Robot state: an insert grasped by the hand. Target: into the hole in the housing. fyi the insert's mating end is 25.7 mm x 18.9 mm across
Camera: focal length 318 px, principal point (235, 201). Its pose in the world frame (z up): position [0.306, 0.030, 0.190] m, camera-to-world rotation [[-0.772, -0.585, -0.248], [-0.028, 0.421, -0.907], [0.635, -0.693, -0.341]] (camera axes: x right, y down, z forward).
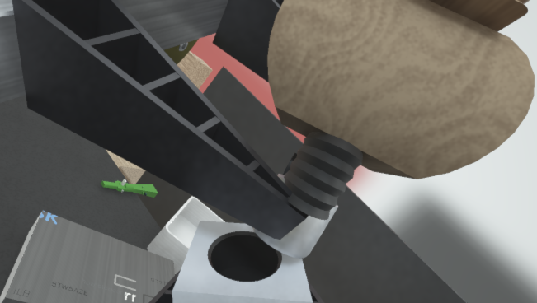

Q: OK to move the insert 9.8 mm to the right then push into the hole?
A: No. That move goes the wrong way. Tilt the insert's back end 23 degrees to the left and 11 degrees toward the viewer, pivoting on its tip. Twist it 10 degrees anticlockwise, as seen from its back end. Move the insert 9.8 mm to the left. Then slide it straight in.
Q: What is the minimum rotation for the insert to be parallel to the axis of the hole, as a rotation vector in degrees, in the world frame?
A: [-6, 24, 6]
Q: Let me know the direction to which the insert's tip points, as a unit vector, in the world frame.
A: [-0.20, 0.19, -0.96]
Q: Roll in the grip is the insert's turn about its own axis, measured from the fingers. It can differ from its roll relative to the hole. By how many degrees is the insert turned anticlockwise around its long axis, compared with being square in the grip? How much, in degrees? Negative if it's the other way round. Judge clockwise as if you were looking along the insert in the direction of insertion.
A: 12
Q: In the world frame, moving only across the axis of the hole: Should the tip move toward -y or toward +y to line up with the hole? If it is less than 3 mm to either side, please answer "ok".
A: ok
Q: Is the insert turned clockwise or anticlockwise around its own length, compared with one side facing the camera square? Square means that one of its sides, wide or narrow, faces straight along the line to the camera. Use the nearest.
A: anticlockwise
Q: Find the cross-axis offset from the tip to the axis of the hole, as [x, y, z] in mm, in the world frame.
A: [7.8, -0.6, -5.9]
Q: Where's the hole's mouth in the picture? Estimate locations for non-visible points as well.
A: (244, 252)
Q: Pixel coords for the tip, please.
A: (279, 238)
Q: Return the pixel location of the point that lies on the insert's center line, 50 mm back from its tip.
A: (372, 78)
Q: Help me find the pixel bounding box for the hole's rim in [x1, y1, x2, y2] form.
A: [211, 232, 278, 279]
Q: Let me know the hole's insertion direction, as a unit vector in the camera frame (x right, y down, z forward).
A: [-0.05, 0.93, 0.37]
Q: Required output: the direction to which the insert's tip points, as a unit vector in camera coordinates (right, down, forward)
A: [-0.46, 0.86, 0.21]
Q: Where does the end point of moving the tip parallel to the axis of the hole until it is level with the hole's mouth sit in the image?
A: (277, 255)
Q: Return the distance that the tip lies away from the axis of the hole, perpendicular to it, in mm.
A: 9.8 mm
